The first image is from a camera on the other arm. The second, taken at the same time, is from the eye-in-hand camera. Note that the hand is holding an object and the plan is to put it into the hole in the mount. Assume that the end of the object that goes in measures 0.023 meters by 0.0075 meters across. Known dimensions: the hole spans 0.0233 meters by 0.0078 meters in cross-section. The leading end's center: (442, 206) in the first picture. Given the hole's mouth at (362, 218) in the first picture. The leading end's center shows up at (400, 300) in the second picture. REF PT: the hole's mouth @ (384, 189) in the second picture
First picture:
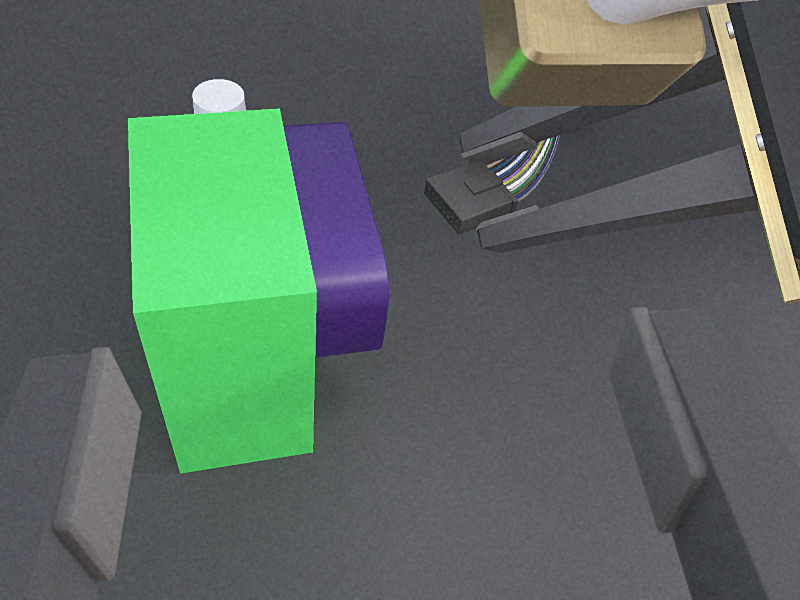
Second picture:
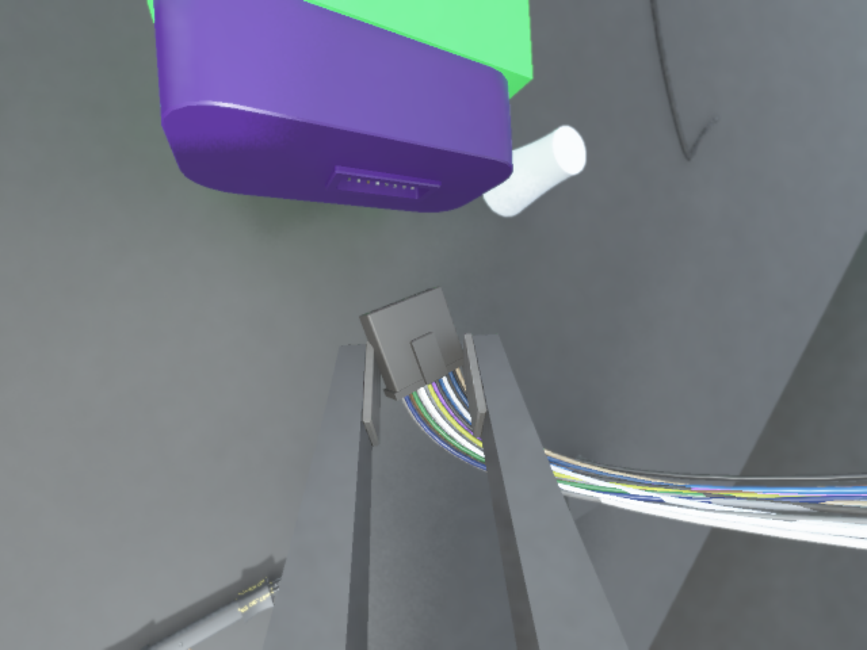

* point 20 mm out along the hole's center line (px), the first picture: (419, 213)
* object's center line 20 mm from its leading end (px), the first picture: (489, 189)
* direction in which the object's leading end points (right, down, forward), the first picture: [-0.86, 0.36, -0.38]
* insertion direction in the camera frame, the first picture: [-0.97, 0.12, -0.21]
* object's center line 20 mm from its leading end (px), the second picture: (425, 368)
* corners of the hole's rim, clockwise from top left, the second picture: (342, 177), (430, 189), (417, 199), (335, 189)
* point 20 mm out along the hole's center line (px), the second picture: (388, 266)
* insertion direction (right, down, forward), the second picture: [-0.06, -1.00, -0.01]
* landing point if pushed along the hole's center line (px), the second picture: (394, 192)
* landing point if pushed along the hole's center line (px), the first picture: (359, 214)
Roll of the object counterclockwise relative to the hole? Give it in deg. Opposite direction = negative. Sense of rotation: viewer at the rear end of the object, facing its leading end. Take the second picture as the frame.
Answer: -1
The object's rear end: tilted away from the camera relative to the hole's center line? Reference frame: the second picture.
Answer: yes
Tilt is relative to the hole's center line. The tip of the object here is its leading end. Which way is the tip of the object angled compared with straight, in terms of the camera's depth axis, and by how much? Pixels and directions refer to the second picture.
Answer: Toward the camera, 7°
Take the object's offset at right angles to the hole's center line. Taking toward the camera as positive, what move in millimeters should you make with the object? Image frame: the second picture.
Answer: 2.6 mm
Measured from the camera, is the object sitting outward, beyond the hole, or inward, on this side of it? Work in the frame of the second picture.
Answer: Outward
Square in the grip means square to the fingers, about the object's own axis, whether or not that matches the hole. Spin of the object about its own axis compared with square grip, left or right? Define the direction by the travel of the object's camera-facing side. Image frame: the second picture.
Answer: right
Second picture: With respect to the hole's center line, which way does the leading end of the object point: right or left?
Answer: left
